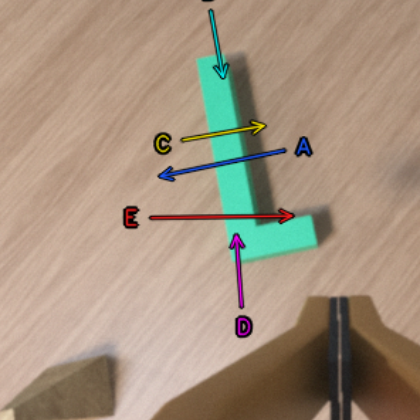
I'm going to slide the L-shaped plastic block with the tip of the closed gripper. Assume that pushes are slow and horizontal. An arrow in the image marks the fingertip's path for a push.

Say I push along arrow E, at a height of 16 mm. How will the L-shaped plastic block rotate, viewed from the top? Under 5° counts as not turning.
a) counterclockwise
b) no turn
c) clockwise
a
